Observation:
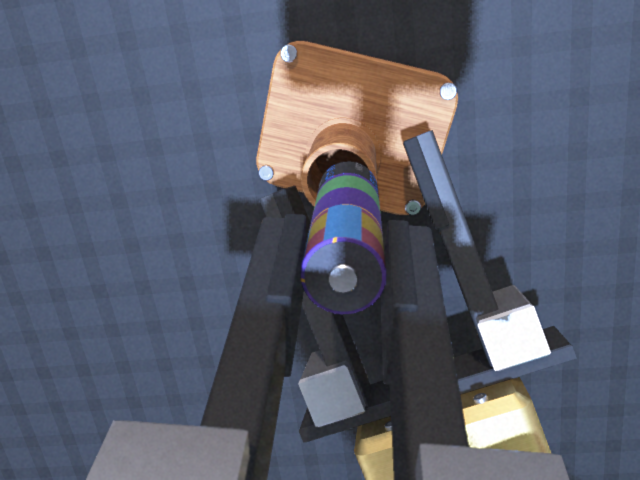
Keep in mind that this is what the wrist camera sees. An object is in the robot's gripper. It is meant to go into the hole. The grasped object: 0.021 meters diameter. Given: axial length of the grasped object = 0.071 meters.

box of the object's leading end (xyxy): [319, 161, 377, 217]
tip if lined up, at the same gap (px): (338, 182)
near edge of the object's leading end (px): (352, 161)
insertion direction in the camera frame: [0.08, -0.38, 0.92]
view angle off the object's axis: 17.7°
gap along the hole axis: 2.1 mm
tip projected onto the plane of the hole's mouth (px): (348, 188)
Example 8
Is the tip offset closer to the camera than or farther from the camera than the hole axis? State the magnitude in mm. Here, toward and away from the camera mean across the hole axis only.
2.4 mm farther
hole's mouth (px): (338, 180)
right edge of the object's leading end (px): (377, 193)
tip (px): (348, 190)
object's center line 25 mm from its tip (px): (346, 214)
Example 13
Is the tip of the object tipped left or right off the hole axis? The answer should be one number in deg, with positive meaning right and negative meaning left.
-0.8
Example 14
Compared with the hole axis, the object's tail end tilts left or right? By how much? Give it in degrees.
0.8° right
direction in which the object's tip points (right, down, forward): [0.07, -0.38, 0.92]
